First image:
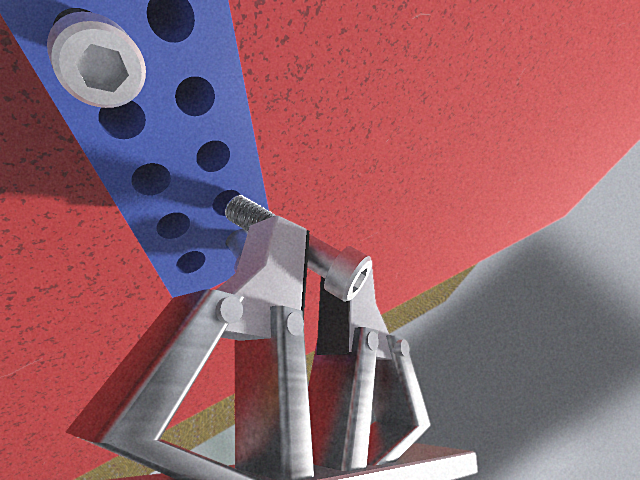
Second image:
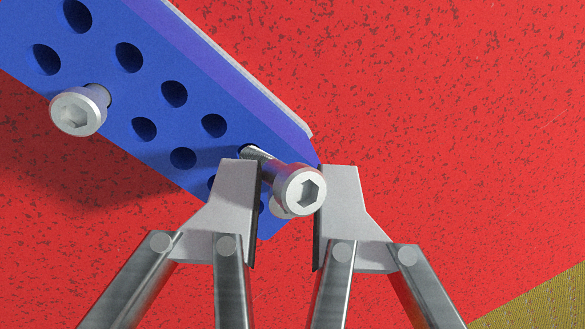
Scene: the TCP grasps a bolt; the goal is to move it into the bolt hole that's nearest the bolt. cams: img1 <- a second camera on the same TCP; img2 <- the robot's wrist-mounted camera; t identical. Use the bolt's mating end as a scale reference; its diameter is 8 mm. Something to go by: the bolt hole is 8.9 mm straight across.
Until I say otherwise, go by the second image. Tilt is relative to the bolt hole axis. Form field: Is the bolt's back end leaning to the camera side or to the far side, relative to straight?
The back end leans 12° to the camera side.
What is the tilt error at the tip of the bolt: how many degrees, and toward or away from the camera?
12° away from the camera
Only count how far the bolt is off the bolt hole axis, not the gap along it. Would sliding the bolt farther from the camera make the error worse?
No
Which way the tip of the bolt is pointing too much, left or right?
It points too much to the left.
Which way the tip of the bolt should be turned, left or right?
It should be turned to the right.
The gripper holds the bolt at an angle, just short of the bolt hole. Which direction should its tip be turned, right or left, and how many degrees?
Right, 18 degrees
